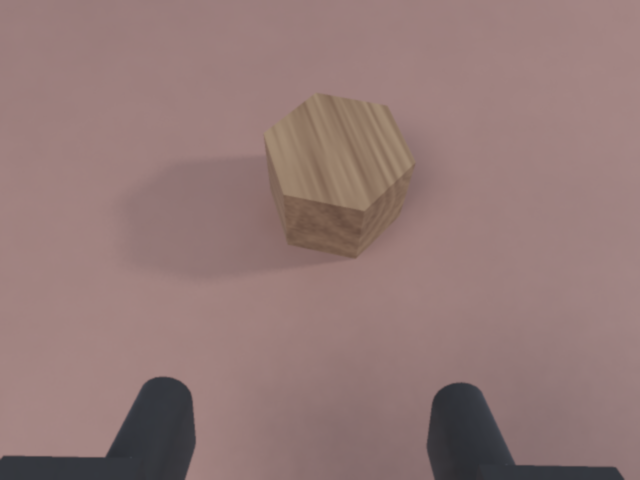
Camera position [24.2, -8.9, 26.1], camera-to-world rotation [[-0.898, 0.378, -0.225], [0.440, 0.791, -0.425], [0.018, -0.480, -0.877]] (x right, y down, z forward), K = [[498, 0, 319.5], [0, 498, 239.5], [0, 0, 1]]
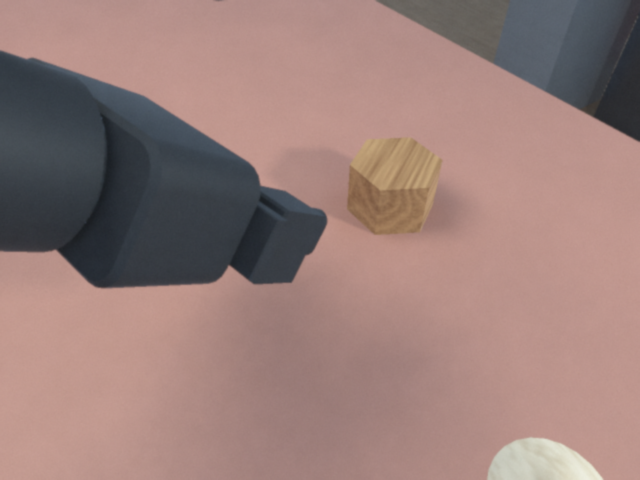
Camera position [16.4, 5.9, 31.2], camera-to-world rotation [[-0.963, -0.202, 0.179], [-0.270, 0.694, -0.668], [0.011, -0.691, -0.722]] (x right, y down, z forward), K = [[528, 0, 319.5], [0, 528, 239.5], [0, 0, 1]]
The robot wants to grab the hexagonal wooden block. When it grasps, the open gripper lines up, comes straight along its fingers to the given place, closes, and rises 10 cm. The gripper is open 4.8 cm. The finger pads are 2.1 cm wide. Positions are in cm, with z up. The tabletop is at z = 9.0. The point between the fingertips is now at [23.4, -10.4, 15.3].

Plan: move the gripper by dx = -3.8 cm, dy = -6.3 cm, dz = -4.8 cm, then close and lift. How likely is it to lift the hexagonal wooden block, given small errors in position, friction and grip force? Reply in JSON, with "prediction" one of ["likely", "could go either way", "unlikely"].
{"prediction": "could go either way"}

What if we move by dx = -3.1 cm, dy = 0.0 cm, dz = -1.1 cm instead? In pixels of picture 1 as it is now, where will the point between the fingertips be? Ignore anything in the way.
[429, 367]

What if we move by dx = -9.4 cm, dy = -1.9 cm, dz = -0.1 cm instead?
[600, 191]
